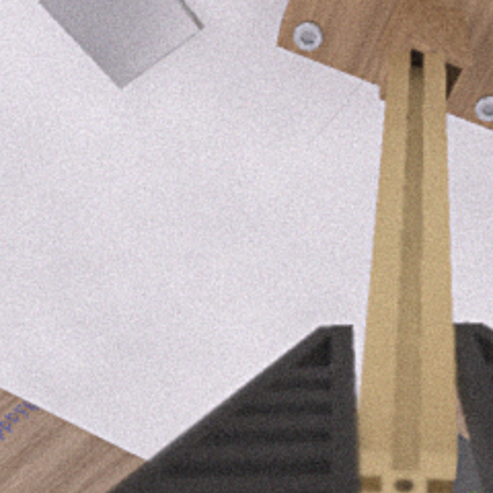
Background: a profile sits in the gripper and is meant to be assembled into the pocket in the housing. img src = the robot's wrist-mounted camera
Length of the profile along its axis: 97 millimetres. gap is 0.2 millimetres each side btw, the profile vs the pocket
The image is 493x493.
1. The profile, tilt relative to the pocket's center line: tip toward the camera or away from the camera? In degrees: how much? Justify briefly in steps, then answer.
If it were straight, the profile would be seen about 26° from end-on
It's seen about 24° from end-on
Its tail end leans 26 - 24 = 2° toward the camera, so its tip points away from the camera
Answer: Away, 2 degrees
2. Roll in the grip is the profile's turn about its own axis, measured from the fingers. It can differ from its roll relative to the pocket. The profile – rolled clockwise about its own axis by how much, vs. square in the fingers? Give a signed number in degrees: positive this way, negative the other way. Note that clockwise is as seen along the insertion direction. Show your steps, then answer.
Across its tip, its midline runs from (389, 77) to (443, 78)
Square in the fingers, that would run from (389, 77) to (443, 78)
So it's rolled about 0°
Answer: 0
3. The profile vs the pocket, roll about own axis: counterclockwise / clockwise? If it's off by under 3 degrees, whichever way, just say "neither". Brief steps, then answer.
Across its tip, its midline runs from (389, 77) to (443, 78)
Matched to the pocket, that would run from (391, 68) to (440, 88)
So it's rolled about 23° counterclockwise
Answer: Counterclockwise
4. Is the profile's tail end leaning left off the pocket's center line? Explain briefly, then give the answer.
Tip at (416, 78)
50 mm back along its center line: (411, 226)
If it were straight, that would be at (427, 235)
The difference has a component of 14.7 px left
At about 7.04 px/mm, that's 14.7 / 7.04 = 2.1 mm
Its tail end leans asin(2.1 / 50) = 2° that way, so its tip points right
Answer: Yes
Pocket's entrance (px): (425, 82)
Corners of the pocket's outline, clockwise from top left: (411, 48), (463, 68), (438, 115), (388, 96)
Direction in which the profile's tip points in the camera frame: [0.07, -0.62, 0.78]
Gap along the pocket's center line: 0.5 mm
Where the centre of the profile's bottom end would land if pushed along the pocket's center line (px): (416, 77)
